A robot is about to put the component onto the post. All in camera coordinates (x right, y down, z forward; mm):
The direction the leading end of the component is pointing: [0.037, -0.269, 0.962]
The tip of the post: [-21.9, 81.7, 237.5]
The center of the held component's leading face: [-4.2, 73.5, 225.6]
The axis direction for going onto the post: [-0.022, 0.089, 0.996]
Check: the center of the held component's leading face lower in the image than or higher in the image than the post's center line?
Higher
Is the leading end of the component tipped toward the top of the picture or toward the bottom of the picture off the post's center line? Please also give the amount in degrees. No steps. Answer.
Up, 21 deg
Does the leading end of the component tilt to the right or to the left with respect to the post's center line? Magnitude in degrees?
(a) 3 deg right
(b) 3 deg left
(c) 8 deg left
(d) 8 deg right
a
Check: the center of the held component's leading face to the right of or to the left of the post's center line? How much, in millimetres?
Right, 17.5 mm
